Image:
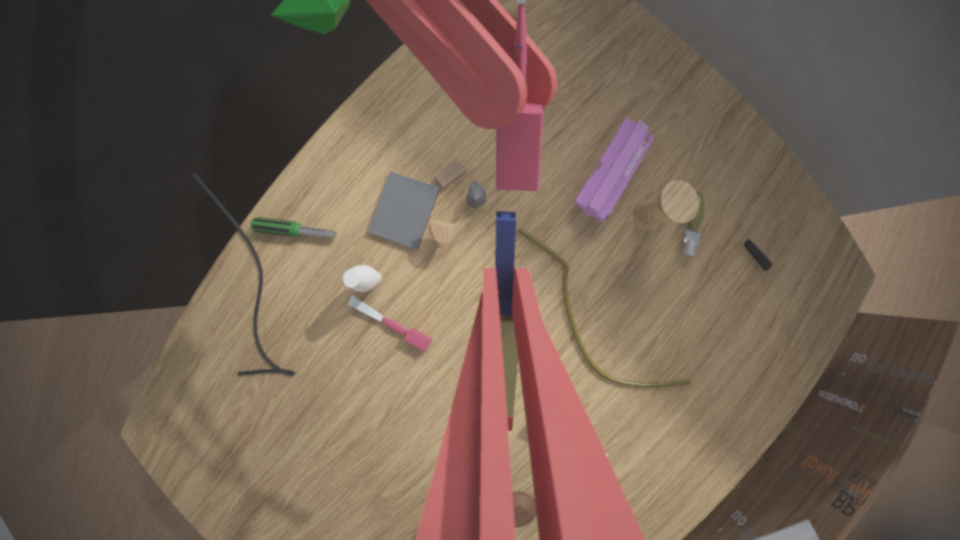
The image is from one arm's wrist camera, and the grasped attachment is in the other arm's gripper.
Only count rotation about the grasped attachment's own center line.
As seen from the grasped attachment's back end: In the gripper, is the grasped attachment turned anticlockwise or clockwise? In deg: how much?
Anticlockwise, 29 degrees
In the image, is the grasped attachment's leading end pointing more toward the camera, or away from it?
Away
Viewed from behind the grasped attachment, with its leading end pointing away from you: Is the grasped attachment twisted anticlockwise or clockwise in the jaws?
Anticlockwise
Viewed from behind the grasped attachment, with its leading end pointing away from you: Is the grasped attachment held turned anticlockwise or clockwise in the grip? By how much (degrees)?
Anticlockwise, 29 degrees
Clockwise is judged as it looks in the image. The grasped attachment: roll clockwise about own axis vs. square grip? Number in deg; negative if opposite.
-29
